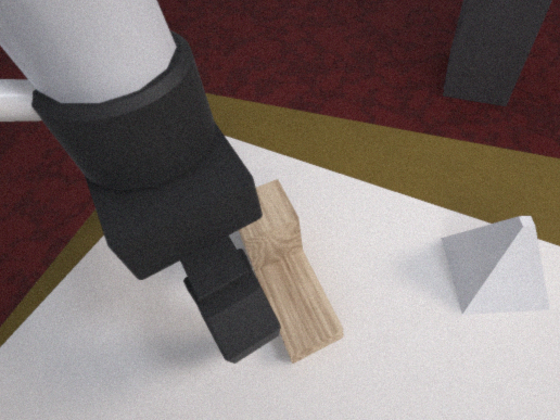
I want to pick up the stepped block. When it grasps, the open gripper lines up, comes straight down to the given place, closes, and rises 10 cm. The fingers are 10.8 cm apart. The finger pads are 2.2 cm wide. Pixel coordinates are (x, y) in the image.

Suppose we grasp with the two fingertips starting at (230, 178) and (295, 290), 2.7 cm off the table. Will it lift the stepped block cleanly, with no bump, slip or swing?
Yes
